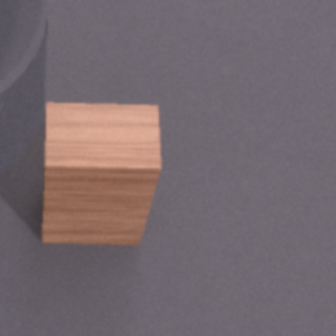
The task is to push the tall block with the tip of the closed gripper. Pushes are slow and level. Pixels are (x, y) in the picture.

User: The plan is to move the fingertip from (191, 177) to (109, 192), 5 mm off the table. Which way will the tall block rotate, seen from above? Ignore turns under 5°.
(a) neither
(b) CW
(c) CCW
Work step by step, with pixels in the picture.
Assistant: In the picture, it goes mostly left.
The center of mass is at (96, 178). Projected to the push's height, it's at (91, 210).
The push's line passes above the center of mass.
Pushing left, above the center of mass, turns it counterclockwise.
Answer: c
